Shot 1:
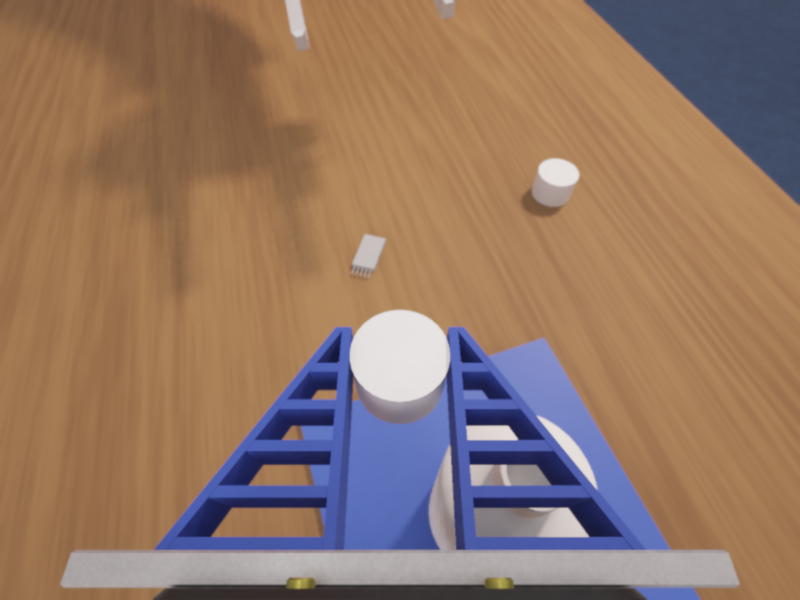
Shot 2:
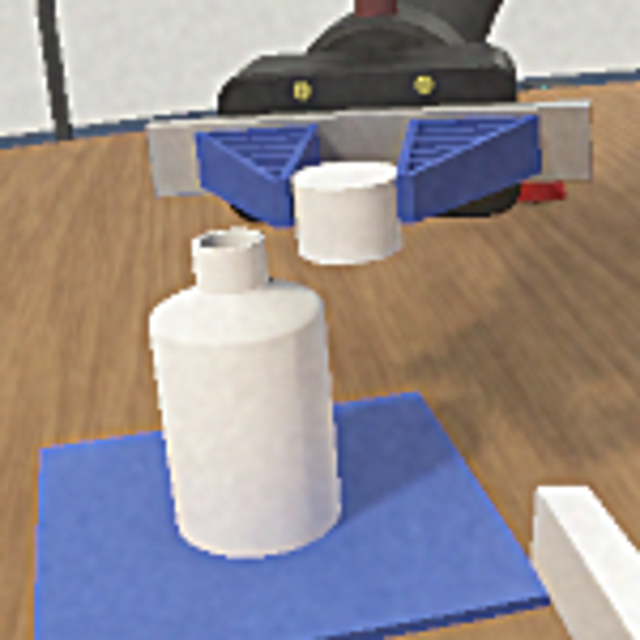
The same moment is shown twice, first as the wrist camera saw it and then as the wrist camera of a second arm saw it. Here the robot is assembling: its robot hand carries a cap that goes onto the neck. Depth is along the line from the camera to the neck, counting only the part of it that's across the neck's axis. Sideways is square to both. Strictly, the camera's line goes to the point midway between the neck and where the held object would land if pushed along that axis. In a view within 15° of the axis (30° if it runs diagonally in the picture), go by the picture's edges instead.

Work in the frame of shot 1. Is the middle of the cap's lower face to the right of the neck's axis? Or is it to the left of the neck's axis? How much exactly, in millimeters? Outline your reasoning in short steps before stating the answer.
Leading end at [399, 380], neck at [536, 472]
Gap along the axis ≈ 4.2 mm
Pushed straight on, it lands at [399, 386]
Its miss has a component of 159.2 px left
Scale that way ≈ 3.63 px/mm
Offset = 159.2 / 3.63 = 43.9 mm
Answer: left, 43.9 mm
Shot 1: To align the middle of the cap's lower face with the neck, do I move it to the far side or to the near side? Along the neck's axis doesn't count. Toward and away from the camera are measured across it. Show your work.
Shot 1: leading end at [399, 380], neck at [536, 472]
Shot 2: leading end at [350, 248], neck at [227, 239]
Let g be the gap along the axis, d the offset away from shot 1's camera, and s the offset to the right in shot 1
s ≈ -43.9 mm
In shot 1 it looks -14.9 mm out along the axis: 0.34 g + 0.82 d + 0.47 s = -14.9
In shot 2 it looks -5.5 mm out along the axis: 0.96 g - 0.22 d + 0.19 s = -5.5
Solving: g = 4.2 mm, d = 5.3 mm
Answer: near side
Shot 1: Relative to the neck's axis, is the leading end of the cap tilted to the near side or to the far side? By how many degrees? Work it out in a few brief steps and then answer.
Leading end at [399, 380]
10 mm back along its center line: [399, 366]
If it were straight, that would be at [399, 366]
The difference has a component of 0.0 px to the far side
At about 3.46 px/mm, that's 0.0 / 3.46 = 0.0 mm
Its rear end leans asin(0.0 / 10) = 0° that way
Answer: 0°
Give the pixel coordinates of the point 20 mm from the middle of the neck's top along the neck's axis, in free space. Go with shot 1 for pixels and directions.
[559, 454]
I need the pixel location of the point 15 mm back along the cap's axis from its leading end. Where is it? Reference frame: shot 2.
[346, 189]
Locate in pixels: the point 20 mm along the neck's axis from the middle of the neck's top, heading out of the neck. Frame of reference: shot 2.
[219, 167]
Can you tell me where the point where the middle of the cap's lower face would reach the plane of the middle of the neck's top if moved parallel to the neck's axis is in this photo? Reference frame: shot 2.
[352, 264]
